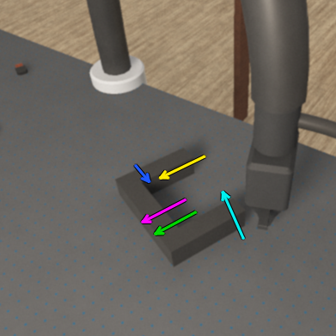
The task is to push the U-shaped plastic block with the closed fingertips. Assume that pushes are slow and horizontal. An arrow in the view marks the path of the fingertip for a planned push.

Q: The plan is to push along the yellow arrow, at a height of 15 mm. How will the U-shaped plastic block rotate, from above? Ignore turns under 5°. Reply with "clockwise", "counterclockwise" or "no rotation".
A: counterclockwise
